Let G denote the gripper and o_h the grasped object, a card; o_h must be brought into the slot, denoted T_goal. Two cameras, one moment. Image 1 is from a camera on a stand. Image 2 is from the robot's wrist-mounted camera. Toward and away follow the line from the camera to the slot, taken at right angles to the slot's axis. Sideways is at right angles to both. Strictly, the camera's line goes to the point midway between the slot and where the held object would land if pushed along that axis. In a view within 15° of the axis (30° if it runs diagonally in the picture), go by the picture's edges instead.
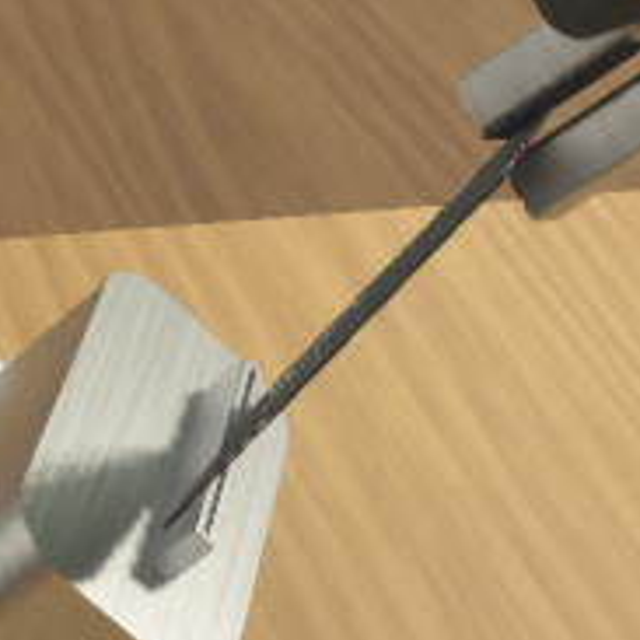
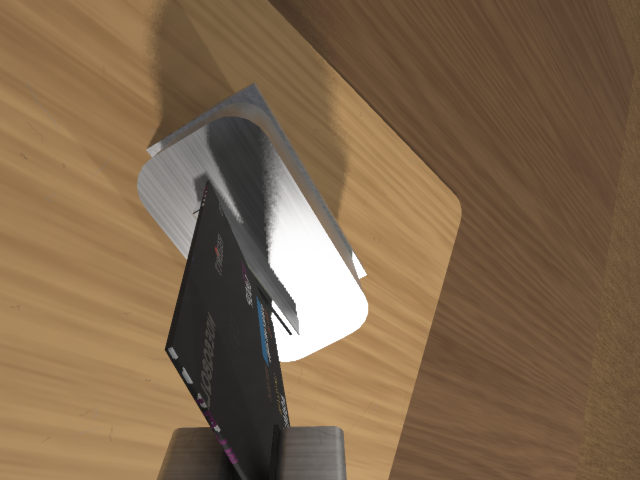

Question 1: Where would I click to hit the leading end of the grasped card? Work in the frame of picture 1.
[215, 460]
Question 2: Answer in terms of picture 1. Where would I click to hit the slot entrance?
[231, 447]
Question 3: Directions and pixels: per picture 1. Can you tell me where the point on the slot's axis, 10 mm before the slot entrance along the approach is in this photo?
[271, 415]
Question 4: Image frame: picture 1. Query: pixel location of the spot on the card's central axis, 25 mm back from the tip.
[304, 368]
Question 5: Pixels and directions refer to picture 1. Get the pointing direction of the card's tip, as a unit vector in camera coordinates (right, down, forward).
[-0.67, 0.61, 0.42]
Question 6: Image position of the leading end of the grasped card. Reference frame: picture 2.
[242, 257]
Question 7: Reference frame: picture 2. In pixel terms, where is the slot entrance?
[250, 279]
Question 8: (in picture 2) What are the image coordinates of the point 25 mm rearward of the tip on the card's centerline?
[244, 292]
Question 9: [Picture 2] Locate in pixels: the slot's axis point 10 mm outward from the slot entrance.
[248, 295]
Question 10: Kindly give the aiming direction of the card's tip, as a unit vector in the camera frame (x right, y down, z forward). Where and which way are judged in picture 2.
[-0.19, -0.35, 0.92]
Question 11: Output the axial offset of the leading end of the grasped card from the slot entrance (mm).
0.9 mm
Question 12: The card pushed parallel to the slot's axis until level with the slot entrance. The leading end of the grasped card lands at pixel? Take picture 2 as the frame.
[242, 255]
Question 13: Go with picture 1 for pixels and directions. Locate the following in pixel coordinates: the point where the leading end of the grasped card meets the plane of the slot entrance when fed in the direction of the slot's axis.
[211, 463]
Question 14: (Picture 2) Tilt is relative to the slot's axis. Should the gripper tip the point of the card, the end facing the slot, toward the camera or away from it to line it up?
Toward the camera
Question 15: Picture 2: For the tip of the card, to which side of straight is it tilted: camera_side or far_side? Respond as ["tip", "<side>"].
["tip", "far_side"]
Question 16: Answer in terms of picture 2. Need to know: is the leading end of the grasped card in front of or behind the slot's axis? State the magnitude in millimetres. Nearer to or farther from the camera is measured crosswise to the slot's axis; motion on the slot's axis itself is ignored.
in front, 8.5 mm
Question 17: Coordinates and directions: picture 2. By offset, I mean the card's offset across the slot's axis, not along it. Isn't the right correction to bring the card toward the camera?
No
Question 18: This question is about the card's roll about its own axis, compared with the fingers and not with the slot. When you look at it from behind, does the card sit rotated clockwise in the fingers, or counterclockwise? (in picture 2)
counterclockwise
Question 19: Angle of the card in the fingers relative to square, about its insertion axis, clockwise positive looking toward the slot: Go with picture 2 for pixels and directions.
-18°
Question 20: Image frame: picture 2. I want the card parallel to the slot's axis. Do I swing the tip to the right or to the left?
right
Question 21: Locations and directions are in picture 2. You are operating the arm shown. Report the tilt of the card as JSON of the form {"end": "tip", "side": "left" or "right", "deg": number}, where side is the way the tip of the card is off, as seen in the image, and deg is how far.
{"end": "tip", "side": "left", "deg": 5}
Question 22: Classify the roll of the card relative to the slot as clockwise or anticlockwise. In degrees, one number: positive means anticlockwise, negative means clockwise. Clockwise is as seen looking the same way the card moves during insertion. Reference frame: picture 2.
-11
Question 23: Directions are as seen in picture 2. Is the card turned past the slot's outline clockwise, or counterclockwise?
clockwise
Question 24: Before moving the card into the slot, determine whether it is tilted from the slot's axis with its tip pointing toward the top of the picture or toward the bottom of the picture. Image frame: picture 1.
down
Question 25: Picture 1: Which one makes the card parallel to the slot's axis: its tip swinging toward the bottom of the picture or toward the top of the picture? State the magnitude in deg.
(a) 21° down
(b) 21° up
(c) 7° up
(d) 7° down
c
